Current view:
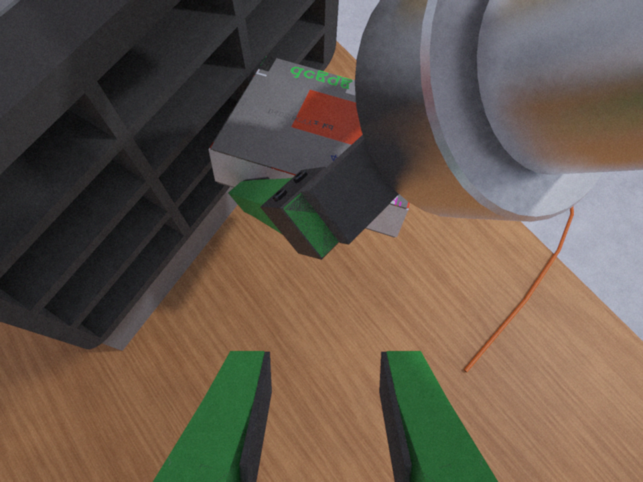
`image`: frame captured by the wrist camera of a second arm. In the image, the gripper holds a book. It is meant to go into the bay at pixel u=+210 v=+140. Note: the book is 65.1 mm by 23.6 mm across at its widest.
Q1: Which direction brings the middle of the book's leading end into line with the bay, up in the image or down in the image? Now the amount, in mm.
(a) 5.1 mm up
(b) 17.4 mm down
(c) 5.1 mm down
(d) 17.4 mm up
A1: b
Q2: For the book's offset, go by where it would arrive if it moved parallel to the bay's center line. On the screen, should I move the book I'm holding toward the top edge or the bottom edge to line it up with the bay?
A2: bottom
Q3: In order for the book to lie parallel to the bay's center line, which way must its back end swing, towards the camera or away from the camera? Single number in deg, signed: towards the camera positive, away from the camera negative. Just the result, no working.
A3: 6
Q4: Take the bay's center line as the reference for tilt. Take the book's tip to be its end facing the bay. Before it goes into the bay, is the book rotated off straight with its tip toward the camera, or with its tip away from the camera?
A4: It's rotated with its tip toward the camera.
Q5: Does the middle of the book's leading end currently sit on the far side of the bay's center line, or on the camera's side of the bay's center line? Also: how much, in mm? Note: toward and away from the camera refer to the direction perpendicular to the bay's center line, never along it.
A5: 2.2 mm to the camera's side
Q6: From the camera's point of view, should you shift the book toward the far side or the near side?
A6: The far side
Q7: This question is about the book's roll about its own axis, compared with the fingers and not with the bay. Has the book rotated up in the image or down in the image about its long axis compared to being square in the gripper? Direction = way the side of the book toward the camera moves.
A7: up
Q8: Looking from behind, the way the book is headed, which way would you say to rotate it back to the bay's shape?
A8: Counterclockwise.
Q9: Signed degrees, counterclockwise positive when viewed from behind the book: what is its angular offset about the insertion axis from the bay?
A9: -10
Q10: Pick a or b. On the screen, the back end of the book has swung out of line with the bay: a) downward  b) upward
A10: b
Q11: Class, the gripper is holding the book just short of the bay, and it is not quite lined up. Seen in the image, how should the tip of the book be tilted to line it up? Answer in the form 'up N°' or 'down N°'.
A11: up 13°
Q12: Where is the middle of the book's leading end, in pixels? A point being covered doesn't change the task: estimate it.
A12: (241, 116)
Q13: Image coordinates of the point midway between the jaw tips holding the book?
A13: (309, 138)
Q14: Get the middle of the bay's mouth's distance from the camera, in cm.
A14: 23.8 cm
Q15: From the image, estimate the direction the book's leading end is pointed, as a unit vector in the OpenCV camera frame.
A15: [-0.95, -0.30, 0.09]
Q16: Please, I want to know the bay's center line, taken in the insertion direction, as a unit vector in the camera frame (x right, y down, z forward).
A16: [-0.85, -0.51, 0.17]
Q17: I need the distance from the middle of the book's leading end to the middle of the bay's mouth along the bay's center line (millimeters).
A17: 9.4
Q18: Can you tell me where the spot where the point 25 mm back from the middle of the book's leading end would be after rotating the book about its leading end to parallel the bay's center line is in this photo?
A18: (284, 141)
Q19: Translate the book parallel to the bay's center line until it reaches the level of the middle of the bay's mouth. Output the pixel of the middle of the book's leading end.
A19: (225, 107)
